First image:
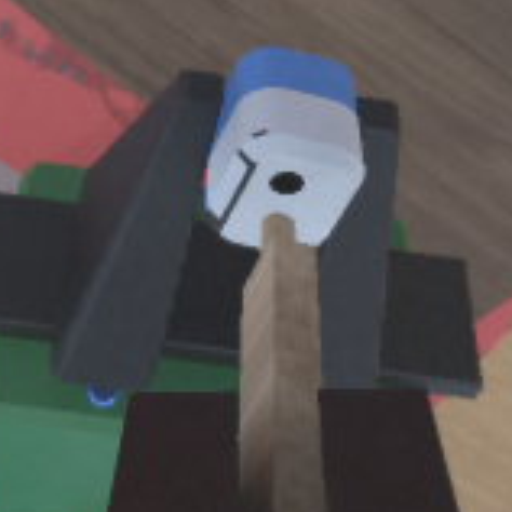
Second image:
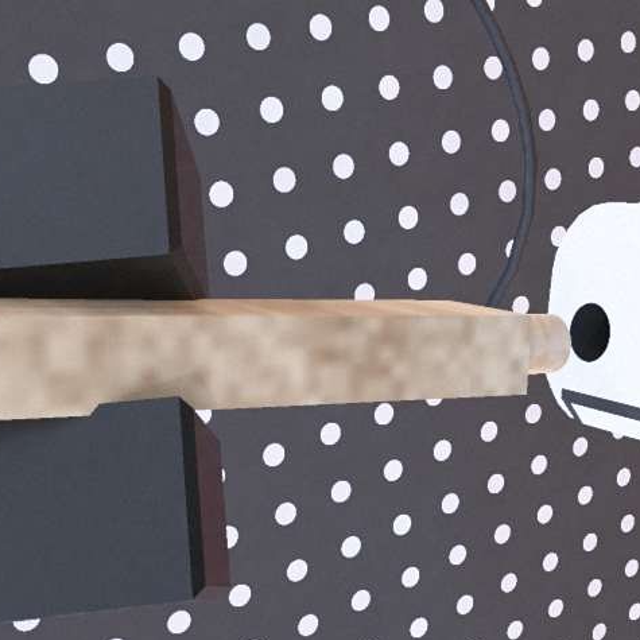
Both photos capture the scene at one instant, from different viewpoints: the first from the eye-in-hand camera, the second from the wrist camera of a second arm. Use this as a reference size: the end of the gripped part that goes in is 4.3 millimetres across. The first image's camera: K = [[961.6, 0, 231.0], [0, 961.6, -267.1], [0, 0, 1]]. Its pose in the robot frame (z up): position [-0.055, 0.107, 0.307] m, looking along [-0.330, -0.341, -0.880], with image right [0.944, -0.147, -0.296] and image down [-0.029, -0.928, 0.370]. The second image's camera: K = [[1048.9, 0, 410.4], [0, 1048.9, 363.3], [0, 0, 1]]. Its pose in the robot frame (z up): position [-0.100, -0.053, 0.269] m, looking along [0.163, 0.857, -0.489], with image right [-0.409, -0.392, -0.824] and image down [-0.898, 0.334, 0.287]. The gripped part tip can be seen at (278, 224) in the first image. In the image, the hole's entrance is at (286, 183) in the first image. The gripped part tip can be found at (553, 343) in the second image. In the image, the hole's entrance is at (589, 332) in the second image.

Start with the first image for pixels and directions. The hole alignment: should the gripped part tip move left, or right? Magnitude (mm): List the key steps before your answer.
Tip at (278, 224), hole at (286, 183)
Gap along the axis ≈ 4.8 mm
Pushed straight in, it lands at (276, 189)
Its miss has a component of 10.3 px left
Scale that way ≈ 7.76 px/mm
Offset = 10.3 / 7.76 = 1.3 mm
Final answer: right, 1.3 mm
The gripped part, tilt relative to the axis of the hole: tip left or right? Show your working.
Tip at (278, 224)
30 mm back along its center line: (280, 498)
If it were straight, that would be at (289, 509)
The difference has a component of 8.6 px left
At about 10.32 px/mm, that's 8.6 / 10.32 = 0.8 mm
Its rear end leans asin(0.8 / 30) = 2° that way, so its tip points right
Final answer: right
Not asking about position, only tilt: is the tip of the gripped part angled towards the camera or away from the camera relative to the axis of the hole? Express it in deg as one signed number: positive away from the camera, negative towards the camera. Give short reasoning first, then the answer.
Tip at (278, 224)
30 mm back along its center line: (280, 498)
If it were straight, that would be at (289, 509)
The difference has a component of 11.0 px towards the camera
At about 5.08 px/mm, that's 11.0 / 5.08 = 2.2 mm
Its rear end leans asin(2.2 / 30) = 4° that way, so its tip points away from the camera
Final answer: 4
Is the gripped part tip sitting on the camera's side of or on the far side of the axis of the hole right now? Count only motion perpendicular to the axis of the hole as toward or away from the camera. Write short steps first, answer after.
The first image: tip at (278, 224), hole at (286, 183)
The second image: tip at (553, 343), hole at (589, 332)
Let g be the gap along the axis, d the offset away from the first image's camera, and s the offset to the right in the first image
s ≈ -1.3 mm
In the first image it looks 4.6 mm out along the axis: 0.81 g + 0.59 d = 4.6
In the second image it looks 2.5 mm out along the axis: 0.73 g - 0.65 d + 0.2 s = 2.5
Solving: g = 4.8 mm, d = 1.2 mm
Final answer: far side
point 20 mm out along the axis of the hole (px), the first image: (295, 344)
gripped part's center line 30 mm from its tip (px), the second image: (146, 351)
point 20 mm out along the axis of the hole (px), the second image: (365, 321)
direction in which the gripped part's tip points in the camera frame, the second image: [0.87, -0.03, 0.49]
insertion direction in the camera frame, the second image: [0.84, 0.02, 0.55]
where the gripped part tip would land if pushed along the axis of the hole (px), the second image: (602, 345)
